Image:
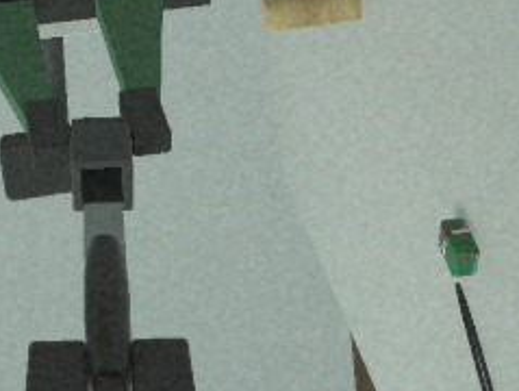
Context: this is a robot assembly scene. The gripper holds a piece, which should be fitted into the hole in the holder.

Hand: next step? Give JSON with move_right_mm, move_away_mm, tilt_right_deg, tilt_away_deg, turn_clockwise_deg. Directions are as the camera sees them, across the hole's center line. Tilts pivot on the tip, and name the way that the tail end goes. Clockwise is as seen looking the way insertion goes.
{"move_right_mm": 0.0, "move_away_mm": 0.0, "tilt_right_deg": 0, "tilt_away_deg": 0, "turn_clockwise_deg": 0}
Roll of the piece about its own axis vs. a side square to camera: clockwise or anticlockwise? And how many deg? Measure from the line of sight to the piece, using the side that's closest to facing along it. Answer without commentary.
0 degrees
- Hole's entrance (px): [102, 186]
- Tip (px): [103, 218]
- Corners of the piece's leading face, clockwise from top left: [84, 203], [121, 202], [122, 233], [86, 234]
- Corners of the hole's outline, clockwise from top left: [81, 169], [122, 168], [123, 203], [82, 204]
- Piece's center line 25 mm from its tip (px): [106, 285]
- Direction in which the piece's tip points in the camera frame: [0.02, -0.42, 0.91]
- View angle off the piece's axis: 34 degrees
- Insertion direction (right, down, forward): [0.02, -0.42, 0.91]
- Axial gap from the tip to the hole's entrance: 14 mm
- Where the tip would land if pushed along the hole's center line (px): [102, 186]
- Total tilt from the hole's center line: 0 degrees
